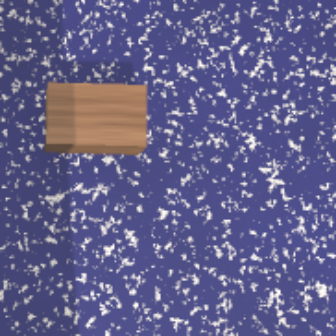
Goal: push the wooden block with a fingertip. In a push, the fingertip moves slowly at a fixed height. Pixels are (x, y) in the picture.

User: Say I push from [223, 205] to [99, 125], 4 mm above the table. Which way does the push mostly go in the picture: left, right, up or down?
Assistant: left

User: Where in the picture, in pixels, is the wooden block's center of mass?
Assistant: [94, 119]

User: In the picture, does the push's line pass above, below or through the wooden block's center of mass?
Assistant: Through it

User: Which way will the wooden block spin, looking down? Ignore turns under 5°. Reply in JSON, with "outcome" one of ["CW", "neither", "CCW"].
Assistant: {"outcome": "neither"}
